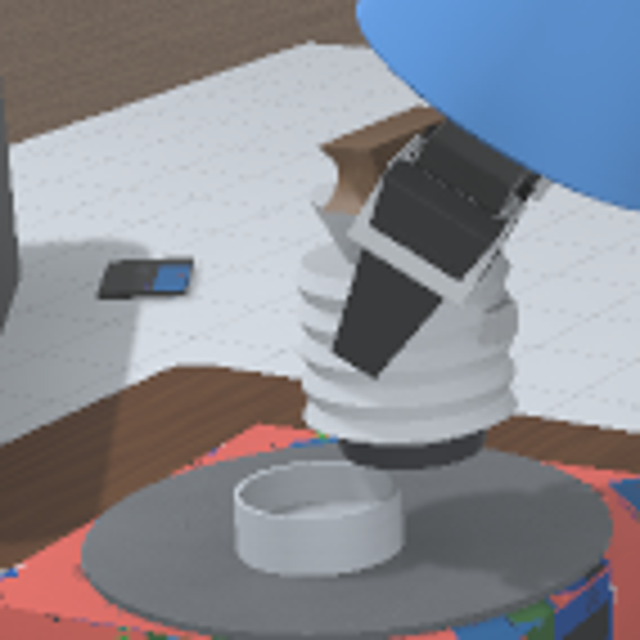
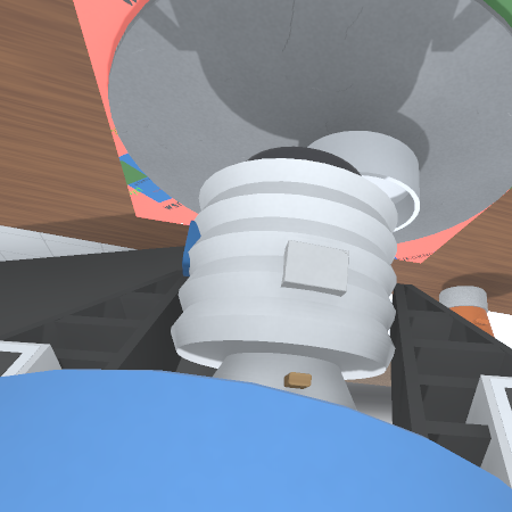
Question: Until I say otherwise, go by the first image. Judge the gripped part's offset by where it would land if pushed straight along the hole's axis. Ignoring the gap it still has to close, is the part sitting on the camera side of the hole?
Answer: No

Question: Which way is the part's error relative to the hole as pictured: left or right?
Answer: Right

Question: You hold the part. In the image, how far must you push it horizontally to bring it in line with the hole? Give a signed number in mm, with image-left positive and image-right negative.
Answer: +18.3 mm

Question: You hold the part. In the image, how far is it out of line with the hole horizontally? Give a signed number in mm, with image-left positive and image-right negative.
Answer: -18.3 mm
